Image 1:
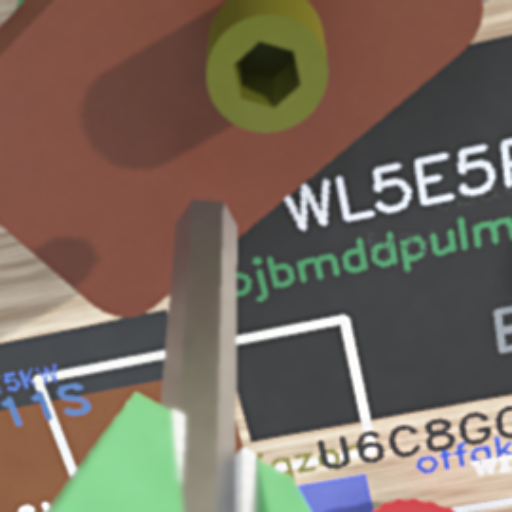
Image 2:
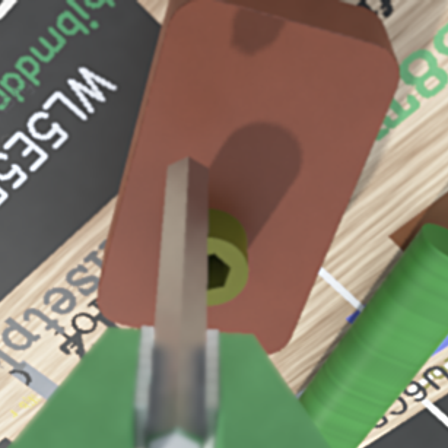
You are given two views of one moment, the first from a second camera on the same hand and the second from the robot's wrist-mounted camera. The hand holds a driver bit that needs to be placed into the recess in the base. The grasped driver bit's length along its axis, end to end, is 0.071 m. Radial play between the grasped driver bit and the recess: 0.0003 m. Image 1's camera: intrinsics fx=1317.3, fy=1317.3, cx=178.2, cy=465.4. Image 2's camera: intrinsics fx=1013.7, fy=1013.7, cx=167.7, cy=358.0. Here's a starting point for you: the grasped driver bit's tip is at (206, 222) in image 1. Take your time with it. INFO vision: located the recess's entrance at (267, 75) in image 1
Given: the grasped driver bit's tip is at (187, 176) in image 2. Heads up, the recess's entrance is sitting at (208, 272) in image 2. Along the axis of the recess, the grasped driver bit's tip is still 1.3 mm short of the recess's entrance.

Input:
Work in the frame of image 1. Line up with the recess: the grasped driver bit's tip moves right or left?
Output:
Right
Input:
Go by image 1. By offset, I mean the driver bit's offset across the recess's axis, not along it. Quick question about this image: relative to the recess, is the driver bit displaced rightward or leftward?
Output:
It's displaced leftward.
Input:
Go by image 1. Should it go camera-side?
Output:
Yes.
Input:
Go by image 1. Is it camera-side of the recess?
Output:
No.
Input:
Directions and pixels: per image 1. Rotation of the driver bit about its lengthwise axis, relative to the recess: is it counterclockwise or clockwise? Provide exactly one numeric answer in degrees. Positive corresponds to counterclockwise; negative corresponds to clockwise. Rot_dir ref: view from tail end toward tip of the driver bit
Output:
12.8
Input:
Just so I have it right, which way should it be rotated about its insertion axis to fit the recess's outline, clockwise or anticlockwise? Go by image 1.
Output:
Clockwise
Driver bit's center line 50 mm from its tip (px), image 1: (196, 446)
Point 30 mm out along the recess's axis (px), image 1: (271, 181)
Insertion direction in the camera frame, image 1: [0.04, -0.62, 0.79]
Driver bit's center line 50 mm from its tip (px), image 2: (179, 349)
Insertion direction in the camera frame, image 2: [0.04, -0.62, 0.79]
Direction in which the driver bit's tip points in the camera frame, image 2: [0.04, -0.62, 0.79]
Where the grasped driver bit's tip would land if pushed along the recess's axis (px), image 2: (187, 172)
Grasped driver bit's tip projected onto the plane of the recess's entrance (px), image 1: (206, 217)
